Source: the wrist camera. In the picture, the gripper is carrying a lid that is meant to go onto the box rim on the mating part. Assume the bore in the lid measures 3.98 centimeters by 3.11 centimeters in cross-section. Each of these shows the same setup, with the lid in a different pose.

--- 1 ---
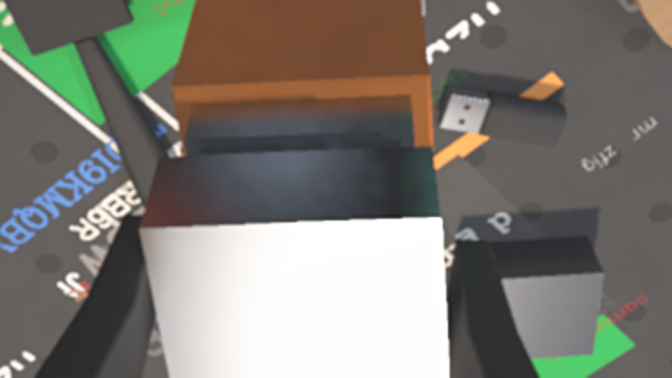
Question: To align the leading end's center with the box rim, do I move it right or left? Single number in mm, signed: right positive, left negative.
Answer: 0

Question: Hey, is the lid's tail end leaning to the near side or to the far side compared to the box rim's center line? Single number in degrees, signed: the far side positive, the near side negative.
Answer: 0

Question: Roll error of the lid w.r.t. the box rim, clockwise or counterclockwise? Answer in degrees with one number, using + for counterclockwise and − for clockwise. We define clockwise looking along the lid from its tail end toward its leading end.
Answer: 0

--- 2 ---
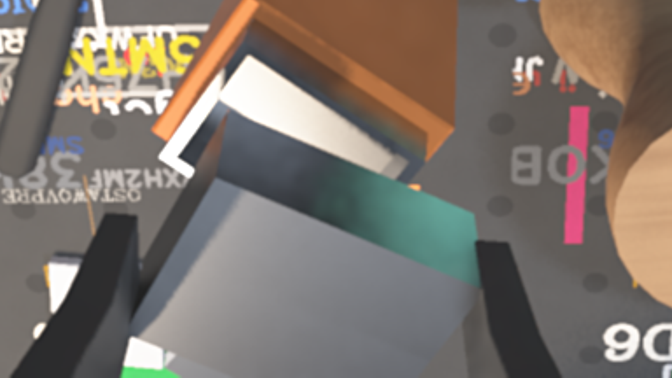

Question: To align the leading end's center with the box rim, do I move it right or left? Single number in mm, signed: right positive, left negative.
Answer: -6

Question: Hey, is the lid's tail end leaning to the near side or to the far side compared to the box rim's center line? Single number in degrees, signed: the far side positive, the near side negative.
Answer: 5

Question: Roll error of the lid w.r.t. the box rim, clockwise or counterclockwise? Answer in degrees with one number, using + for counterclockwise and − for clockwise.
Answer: 6

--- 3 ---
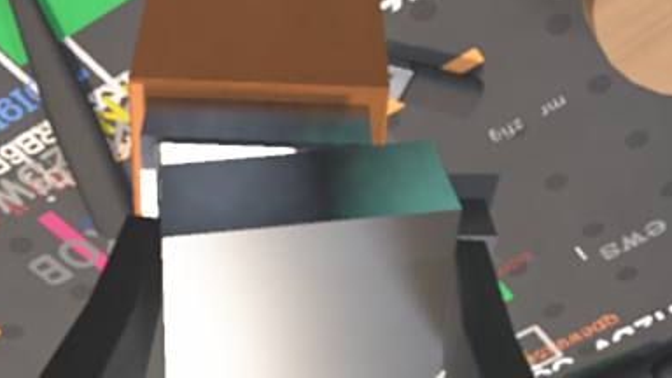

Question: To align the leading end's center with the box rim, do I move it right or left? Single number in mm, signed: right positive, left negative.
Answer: -7

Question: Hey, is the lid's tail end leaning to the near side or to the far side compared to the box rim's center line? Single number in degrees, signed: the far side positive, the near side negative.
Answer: -6

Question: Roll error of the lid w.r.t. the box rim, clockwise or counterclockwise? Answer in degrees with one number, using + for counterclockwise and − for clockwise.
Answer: 0

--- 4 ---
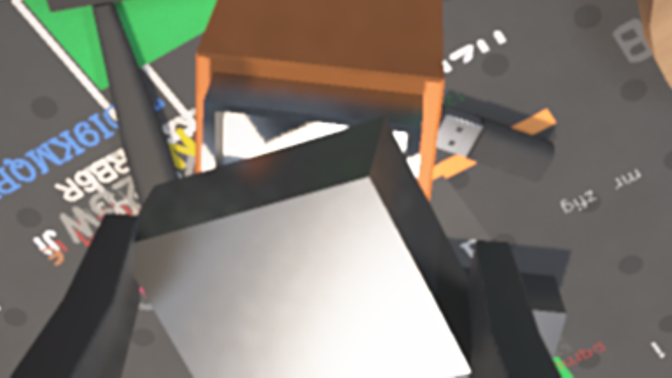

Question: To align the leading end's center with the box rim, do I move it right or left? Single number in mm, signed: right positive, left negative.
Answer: -2

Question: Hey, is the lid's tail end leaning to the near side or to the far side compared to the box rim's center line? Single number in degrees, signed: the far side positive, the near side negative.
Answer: -2

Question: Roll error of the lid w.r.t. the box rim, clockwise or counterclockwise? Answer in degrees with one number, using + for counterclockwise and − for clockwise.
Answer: 30

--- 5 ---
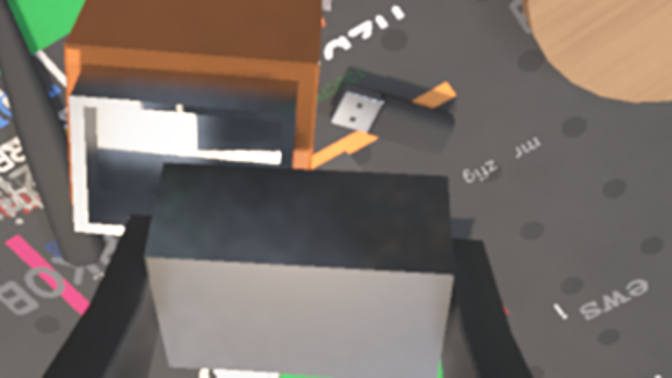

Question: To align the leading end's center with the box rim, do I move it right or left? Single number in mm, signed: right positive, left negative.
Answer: -22

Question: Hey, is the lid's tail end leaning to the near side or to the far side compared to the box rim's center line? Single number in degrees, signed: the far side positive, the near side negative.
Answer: 16

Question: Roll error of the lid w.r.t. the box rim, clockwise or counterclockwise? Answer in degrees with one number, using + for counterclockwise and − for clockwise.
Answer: 3

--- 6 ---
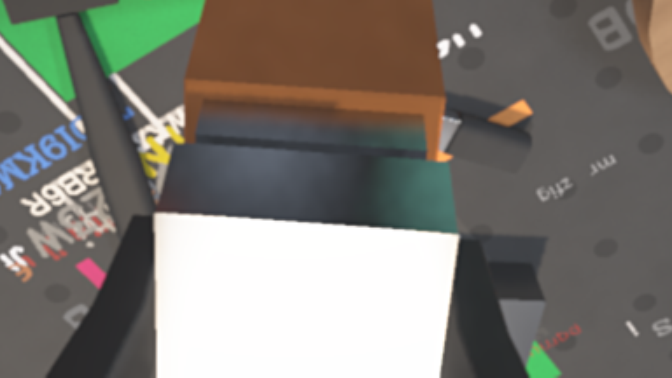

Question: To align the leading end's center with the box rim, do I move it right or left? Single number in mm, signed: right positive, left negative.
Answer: 0

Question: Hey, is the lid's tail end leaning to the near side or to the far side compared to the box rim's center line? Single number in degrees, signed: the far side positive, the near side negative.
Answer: 0

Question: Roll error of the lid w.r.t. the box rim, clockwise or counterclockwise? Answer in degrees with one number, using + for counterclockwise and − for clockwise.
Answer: 0

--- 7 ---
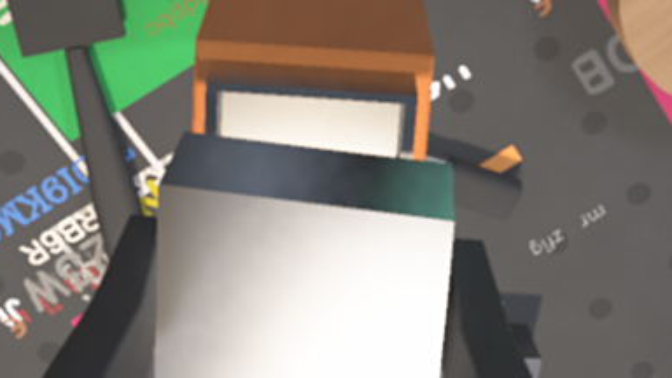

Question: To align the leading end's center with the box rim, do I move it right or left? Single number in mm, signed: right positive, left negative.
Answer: -1

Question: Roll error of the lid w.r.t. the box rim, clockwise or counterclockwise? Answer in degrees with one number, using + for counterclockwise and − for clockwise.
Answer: 0

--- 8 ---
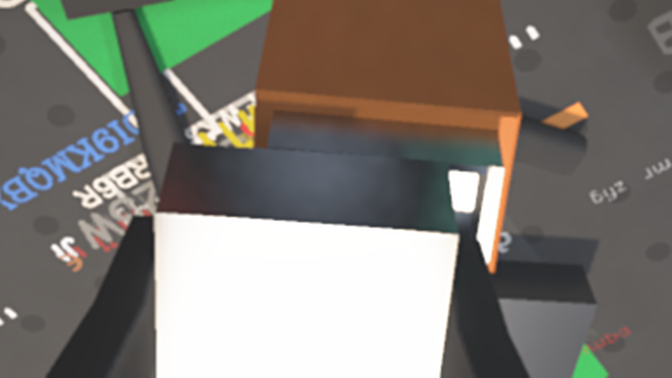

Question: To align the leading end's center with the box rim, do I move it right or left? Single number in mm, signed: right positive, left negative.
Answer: 12

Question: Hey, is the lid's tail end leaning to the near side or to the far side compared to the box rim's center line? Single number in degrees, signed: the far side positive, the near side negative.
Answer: -1

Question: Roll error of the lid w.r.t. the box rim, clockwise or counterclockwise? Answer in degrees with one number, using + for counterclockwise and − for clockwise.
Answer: 0
